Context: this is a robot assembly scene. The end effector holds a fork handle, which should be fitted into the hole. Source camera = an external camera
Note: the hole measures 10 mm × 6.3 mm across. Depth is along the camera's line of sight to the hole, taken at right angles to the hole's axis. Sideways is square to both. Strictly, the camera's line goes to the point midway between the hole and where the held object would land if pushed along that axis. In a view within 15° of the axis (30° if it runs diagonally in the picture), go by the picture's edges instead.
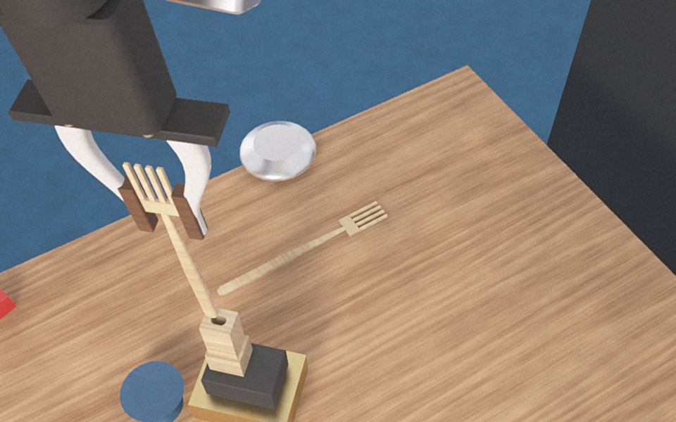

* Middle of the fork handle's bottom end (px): (212, 315)
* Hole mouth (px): (218, 320)
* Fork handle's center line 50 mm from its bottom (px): (194, 277)
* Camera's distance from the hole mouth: 47.5 cm
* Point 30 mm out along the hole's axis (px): (210, 296)
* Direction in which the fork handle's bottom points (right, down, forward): [0.06, 0.55, 0.84]
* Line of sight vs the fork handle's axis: 28°
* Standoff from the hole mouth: 1.8 mm
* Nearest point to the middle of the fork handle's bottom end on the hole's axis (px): (218, 319)
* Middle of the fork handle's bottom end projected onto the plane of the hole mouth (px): (213, 316)
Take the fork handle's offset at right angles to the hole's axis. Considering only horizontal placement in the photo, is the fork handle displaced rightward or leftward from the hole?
It's displaced leftward.
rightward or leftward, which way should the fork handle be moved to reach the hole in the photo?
rightward
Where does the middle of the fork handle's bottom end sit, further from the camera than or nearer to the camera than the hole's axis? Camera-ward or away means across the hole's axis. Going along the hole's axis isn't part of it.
Further
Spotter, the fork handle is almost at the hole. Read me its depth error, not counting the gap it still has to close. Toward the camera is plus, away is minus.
-3.6 mm
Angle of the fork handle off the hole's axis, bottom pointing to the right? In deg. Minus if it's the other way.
+3
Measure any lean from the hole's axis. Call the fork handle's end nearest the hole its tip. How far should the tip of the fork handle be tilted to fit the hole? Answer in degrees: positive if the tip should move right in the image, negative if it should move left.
-3°
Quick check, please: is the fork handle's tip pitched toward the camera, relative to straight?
No
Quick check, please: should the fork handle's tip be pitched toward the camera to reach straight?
Yes
